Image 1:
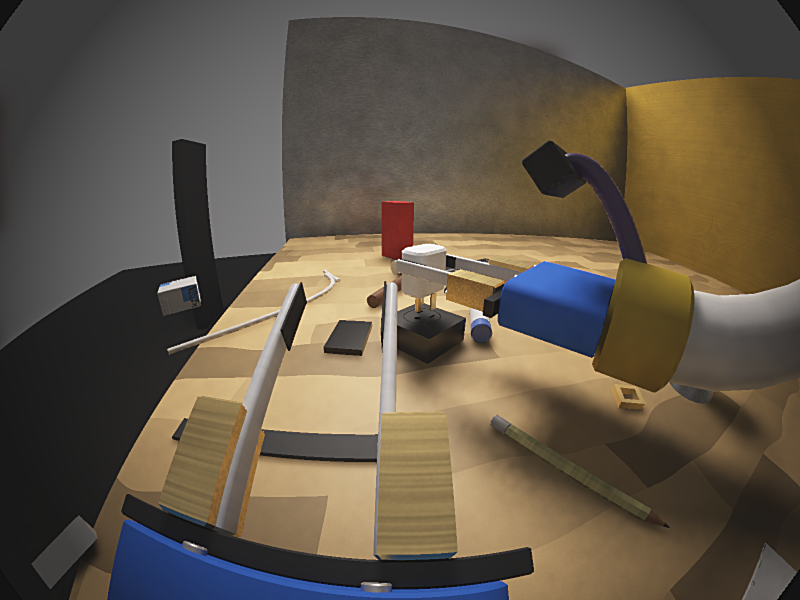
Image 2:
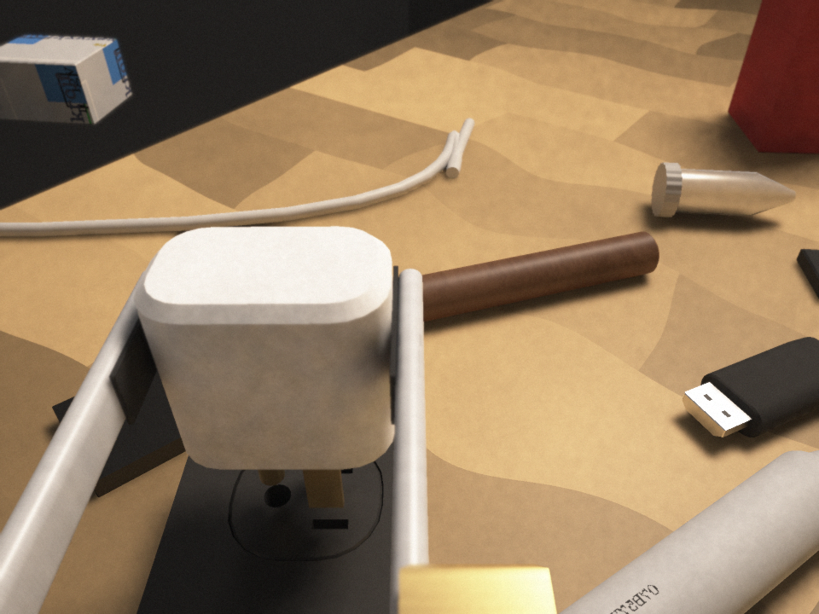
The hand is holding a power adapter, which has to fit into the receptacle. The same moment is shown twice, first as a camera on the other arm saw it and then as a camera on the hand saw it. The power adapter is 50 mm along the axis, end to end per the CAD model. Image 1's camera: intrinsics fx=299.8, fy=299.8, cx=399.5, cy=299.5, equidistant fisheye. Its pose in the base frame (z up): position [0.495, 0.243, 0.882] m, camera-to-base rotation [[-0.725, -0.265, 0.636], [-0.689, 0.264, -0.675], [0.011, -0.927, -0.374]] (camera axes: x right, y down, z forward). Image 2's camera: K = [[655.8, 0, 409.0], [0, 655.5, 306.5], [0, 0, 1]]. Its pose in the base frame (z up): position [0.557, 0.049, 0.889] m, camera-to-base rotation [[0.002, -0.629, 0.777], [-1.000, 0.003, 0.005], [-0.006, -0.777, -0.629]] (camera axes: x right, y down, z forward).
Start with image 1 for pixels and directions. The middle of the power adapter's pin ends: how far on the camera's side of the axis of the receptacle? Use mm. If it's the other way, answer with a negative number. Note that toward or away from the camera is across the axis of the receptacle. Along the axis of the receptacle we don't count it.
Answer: 0
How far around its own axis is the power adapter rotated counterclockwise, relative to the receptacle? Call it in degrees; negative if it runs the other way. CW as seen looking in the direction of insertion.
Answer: 0
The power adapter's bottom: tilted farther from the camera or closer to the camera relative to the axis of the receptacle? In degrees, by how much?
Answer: 0°
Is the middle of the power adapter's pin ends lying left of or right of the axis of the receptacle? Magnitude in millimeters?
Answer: 0 mm
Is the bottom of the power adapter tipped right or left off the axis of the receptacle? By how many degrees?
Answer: 0°
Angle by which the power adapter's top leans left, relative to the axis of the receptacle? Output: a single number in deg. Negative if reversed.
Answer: 0
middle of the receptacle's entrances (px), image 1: x=422, y=315
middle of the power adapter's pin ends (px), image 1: x=422, y=308
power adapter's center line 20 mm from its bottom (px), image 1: x=423, y=285
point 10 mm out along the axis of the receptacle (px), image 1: x=422, y=304
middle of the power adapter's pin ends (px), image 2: x=303, y=476
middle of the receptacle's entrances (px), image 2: x=307, y=495
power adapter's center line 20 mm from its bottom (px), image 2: x=290, y=405
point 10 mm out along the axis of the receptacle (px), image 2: x=301, y=464
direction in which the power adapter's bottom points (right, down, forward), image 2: [0.01, 0.78, 0.63]
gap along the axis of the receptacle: 6 mm
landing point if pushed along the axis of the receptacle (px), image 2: x=307, y=496
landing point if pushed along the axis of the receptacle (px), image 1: x=422, y=316
